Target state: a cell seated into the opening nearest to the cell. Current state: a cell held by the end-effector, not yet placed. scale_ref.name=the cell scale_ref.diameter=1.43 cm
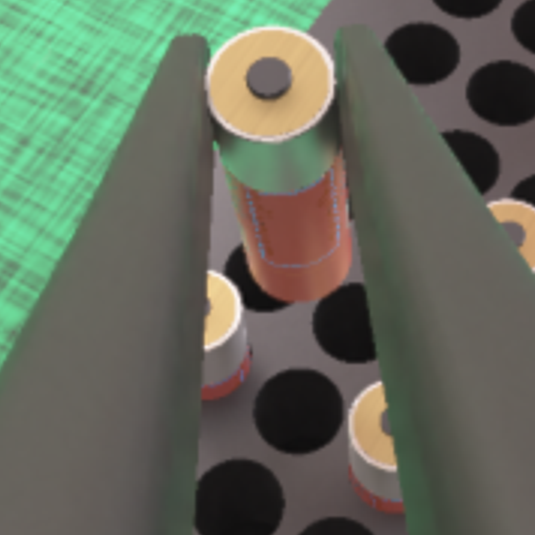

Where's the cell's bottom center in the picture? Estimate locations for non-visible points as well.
[300, 253]
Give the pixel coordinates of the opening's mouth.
[298, 410]
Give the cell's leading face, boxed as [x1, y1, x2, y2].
[248, 206, 351, 303]
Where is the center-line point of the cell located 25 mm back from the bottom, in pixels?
[286, 178]
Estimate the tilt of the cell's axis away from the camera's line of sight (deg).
21.8
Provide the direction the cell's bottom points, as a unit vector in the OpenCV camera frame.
[0.05, 0.47, 0.88]
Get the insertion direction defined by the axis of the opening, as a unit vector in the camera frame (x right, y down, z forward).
[0.03, 0.57, 0.82]
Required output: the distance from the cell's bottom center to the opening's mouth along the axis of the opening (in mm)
47
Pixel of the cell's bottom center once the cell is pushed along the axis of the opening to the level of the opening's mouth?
[313, 388]
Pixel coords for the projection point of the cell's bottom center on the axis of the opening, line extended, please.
[282, 278]
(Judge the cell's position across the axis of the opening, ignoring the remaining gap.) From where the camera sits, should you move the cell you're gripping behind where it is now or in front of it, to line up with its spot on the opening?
In front
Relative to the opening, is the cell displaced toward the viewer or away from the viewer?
Away from the viewer
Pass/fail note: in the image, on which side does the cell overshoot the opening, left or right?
Right
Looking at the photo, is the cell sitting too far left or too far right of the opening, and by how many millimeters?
Too far right, 3 mm
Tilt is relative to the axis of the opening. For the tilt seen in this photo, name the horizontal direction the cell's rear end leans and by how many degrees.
Left, 1.8°
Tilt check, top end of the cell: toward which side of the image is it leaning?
Left
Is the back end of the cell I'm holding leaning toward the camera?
Yes.
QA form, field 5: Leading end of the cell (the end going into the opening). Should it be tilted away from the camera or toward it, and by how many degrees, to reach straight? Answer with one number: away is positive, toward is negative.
-6.1°
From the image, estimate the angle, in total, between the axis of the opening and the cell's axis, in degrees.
6.4
